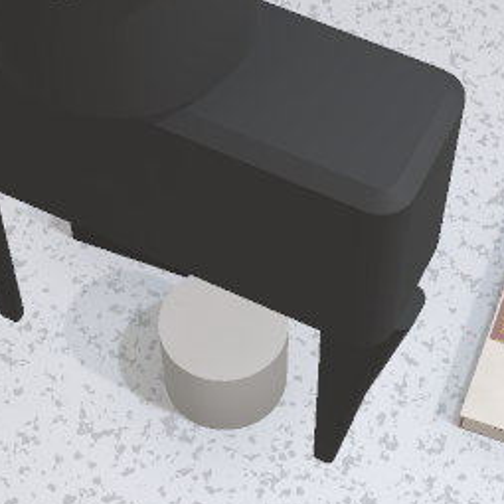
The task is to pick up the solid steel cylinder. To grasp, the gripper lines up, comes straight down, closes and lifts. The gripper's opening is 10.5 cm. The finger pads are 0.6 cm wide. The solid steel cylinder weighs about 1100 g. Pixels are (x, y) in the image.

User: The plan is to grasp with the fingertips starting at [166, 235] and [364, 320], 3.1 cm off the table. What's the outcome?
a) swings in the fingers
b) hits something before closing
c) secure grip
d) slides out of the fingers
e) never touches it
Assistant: e
